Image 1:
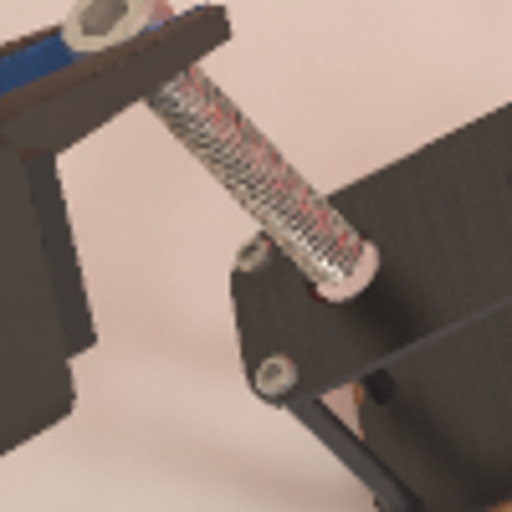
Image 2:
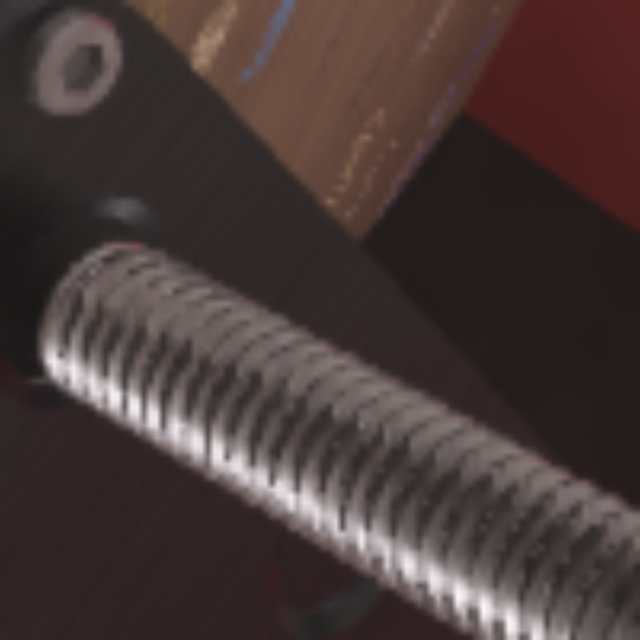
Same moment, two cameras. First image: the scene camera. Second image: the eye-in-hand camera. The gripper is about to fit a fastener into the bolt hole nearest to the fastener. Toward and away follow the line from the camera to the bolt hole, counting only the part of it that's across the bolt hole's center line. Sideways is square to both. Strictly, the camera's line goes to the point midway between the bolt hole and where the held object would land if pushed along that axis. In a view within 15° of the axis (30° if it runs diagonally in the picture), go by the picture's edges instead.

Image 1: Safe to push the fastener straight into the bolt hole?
Yes. It's lined up and straight, so guide it straight in.
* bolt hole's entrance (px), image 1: [342, 265]
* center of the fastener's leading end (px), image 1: [337, 259]
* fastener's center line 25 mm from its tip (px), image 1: [253, 171]
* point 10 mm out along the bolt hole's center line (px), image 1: [309, 231]
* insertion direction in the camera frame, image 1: [0.56, 0.53, 0.64]
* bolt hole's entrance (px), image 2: [83, 303]
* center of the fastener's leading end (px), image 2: [99, 312]
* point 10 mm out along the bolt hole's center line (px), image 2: [182, 360]
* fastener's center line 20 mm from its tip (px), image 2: [309, 432]
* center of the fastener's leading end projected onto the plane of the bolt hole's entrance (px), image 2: [83, 303]
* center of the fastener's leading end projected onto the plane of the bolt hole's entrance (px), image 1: [342, 265]
